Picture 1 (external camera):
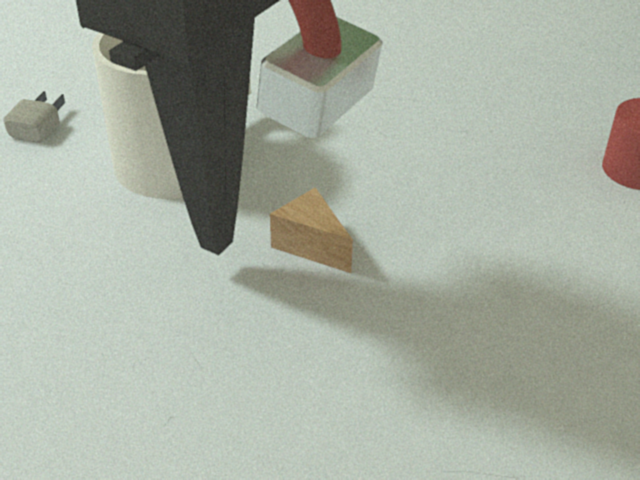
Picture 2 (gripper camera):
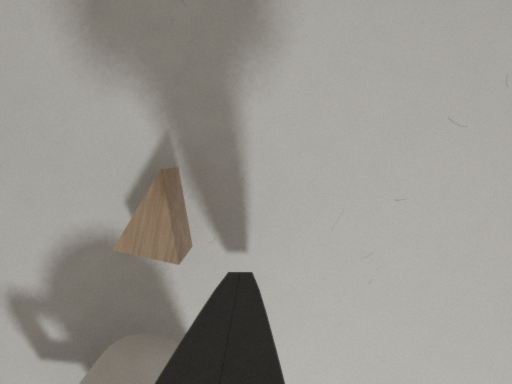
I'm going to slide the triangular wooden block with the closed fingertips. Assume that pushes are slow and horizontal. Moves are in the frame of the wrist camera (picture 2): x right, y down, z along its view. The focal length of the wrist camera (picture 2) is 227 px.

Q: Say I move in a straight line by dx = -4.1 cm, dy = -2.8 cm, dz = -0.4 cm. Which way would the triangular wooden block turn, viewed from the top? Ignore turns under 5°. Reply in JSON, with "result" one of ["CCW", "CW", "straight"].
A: {"result": "CW"}

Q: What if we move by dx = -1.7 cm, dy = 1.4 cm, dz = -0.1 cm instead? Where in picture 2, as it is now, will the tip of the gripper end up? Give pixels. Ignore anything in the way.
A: (207, 308)

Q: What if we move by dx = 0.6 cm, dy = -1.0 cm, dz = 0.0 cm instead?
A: (253, 261)

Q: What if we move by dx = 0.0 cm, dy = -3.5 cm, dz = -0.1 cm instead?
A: (240, 212)
